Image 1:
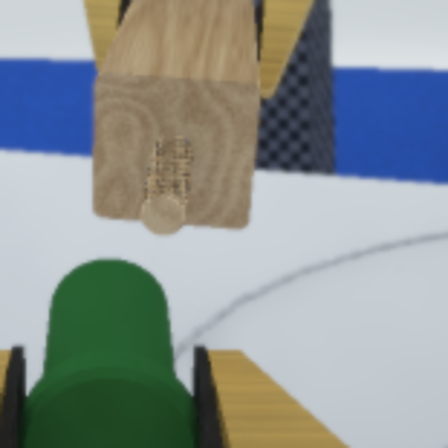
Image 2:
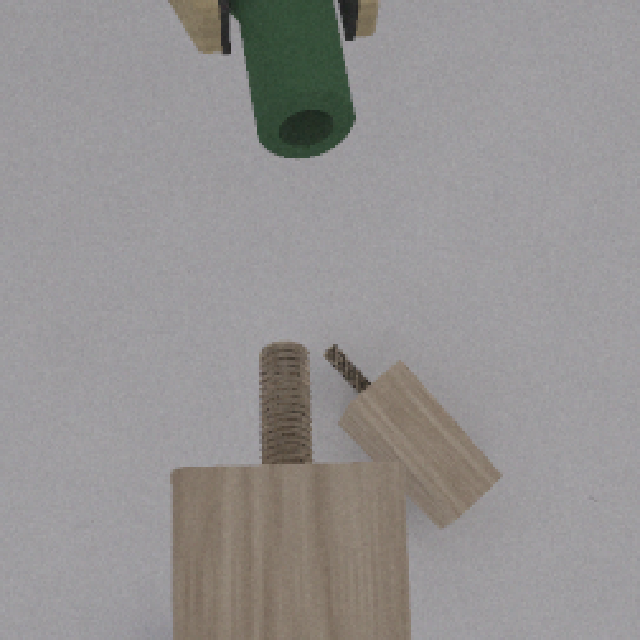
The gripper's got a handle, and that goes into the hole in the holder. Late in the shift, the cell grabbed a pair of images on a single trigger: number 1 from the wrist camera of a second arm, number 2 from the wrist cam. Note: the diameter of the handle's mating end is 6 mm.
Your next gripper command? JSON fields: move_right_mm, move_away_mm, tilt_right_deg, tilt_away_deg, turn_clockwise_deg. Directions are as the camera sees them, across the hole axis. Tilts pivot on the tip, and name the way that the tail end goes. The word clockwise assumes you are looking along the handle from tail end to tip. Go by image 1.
{"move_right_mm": -6.8, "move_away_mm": -2.1, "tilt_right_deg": -8, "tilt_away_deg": 5, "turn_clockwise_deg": 0}
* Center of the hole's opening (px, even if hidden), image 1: (109, 310)
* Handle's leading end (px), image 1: (163, 216)
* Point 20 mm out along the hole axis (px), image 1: (109, 230)
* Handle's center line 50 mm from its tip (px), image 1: (186, 76)
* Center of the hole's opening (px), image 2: (306, 128)
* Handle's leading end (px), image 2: (284, 353)
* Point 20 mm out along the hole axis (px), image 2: (332, 277)
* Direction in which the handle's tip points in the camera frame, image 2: [-0.02, -0.95, 0.32]
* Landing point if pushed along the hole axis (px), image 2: (250, 143)
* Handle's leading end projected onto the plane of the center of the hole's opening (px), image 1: (176, 324)
